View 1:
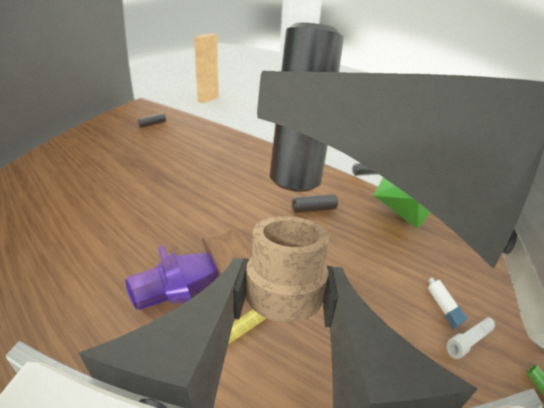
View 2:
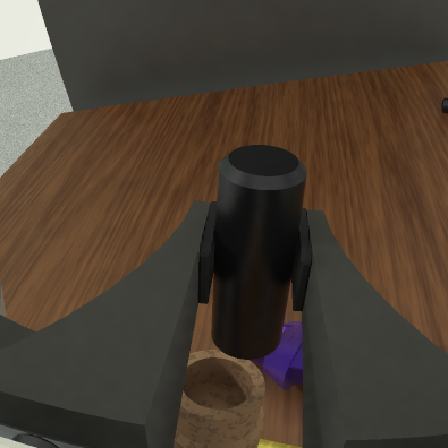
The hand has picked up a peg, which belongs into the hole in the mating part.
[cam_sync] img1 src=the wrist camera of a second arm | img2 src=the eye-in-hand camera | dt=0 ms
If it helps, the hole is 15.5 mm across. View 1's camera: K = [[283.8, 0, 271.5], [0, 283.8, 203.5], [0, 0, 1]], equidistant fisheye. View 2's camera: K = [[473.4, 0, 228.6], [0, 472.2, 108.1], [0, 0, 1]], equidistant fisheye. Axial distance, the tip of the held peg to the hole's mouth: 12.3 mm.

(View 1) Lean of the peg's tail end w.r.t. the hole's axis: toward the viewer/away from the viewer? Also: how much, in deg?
toward, 4°
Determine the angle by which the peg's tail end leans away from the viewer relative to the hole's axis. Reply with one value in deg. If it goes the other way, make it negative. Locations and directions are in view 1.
-4
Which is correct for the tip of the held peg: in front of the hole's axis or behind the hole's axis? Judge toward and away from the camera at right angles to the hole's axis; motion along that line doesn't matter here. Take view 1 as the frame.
behind
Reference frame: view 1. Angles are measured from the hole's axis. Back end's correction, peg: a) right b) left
b
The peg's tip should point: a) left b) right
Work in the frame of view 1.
b
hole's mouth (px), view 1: [291, 232]
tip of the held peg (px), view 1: [294, 183]
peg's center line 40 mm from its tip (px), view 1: [315, 32]
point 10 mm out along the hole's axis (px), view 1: [294, 198]
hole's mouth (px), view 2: [217, 382]
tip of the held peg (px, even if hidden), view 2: [245, 338]
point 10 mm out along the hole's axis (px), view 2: [221, 351]
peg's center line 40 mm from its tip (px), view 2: [262, 167]
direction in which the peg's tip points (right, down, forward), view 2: [-0.05, 0.94, 0.35]
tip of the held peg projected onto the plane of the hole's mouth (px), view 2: [239, 376]
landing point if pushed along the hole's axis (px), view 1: [290, 224]
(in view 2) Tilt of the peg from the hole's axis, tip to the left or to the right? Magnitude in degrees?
right, 2°
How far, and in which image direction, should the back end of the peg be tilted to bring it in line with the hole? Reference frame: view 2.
2° to the right
